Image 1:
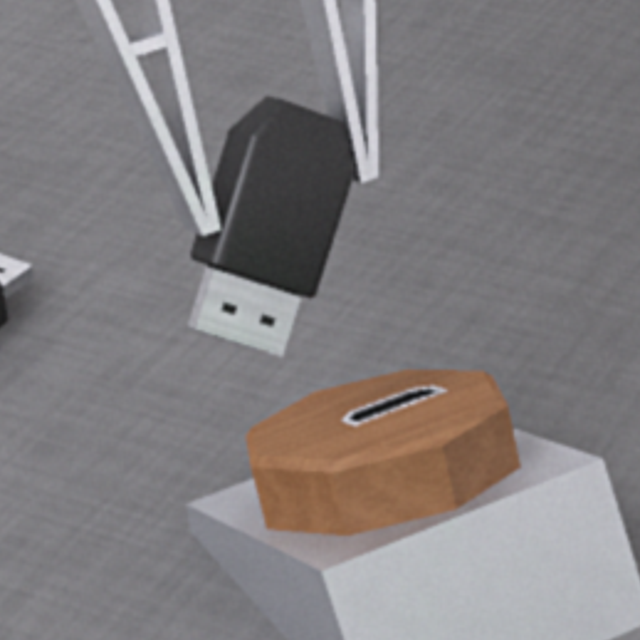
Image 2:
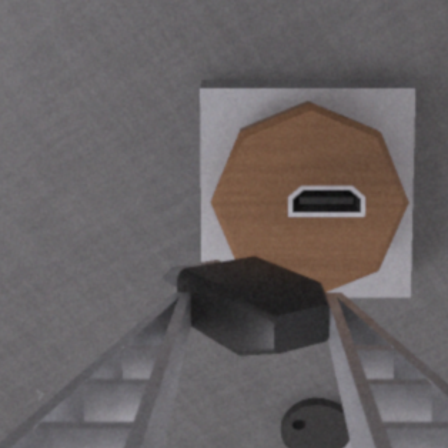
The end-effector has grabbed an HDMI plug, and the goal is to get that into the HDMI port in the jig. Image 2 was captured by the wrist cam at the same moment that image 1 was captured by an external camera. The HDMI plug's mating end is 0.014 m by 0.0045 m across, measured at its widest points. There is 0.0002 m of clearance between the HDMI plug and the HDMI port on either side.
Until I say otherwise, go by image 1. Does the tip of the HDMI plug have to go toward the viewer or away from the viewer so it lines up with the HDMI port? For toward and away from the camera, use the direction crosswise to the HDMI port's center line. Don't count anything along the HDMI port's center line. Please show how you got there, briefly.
Tip at (232, 341), HDMI port at (390, 404)
Gap along the axis ≈ 20.1 mm
Pushed straight in, it lands at (265, 475)
Its miss has a component of 40.0 px toward the viewer
Scale that way ≈ 2.04 px/mm
Offset = 40.0 / 2.04 = 19.6 mm
Final answer: away

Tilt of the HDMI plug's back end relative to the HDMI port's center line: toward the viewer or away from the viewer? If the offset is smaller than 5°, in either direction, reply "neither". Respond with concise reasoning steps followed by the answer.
If it were straight, the HDMI plug would be seen about 75° from end-on
It's seen about 88° from end-on
Its back end leans 88 - 75 = 13° away from the viewer, so its tip points toward the viewer
Final answer: away

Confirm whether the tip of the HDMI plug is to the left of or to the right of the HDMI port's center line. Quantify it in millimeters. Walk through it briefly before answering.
Tip at (232, 341), HDMI port at (390, 404)
Gap along the axis ≈ 20.1 mm
Pushed straight in, it lands at (265, 475)
Its miss has a component of 137.8 px to the left
Scale that way ≈ 6.84 px/mm
Offset = 137.8 / 6.84 = 20.1 mm
Final answer: 20.1 mm left

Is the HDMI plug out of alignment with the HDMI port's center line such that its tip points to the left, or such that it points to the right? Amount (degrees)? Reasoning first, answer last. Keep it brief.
Tip at (232, 341)
30 mm back along its center line: (297, 133)
If it were straight, that would be at (179, 131)
The difference has a component of 113.5 px to the right
At about 7.31 px/mm, that's 113.5 / 7.31 = 15.5 mm
Its back end leans asin(15.5 / 30) = 31° that way, so its tip points to the left
Final answer: 31° left
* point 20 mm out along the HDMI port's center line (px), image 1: (361, 276)
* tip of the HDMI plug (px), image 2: (194, 274)
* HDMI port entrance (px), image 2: (326, 201)
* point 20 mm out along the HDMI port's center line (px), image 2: (336, 220)
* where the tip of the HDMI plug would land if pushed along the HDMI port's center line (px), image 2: (201, 248)

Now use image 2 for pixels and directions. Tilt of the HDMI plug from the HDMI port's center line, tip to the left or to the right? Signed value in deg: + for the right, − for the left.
-34

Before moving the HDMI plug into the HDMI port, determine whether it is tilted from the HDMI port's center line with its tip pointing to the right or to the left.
left

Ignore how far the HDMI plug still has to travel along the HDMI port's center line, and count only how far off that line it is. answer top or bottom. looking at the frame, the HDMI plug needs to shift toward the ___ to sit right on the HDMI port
top
